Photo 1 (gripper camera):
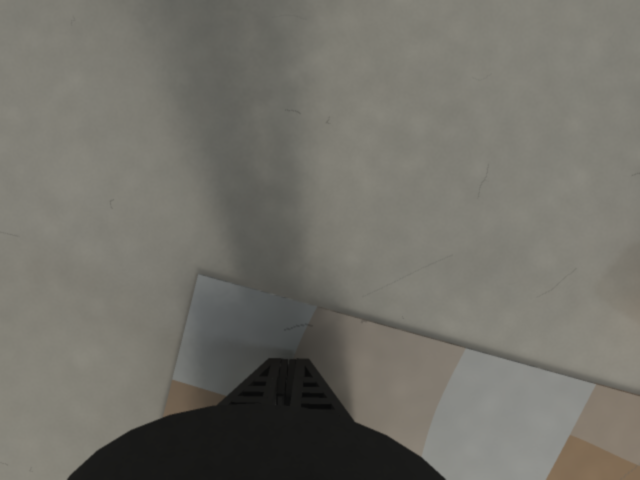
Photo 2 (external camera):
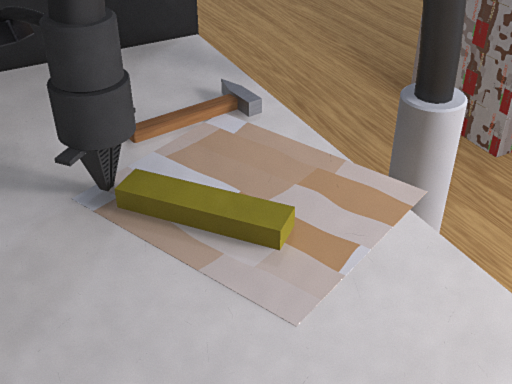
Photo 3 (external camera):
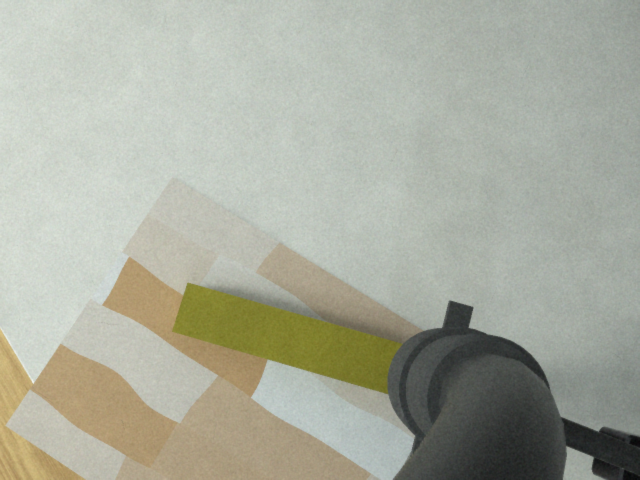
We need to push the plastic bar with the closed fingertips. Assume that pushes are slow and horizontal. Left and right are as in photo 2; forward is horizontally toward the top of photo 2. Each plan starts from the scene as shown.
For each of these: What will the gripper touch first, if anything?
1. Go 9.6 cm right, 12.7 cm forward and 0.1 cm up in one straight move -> Nothing
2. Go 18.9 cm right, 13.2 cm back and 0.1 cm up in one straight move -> The plastic bar
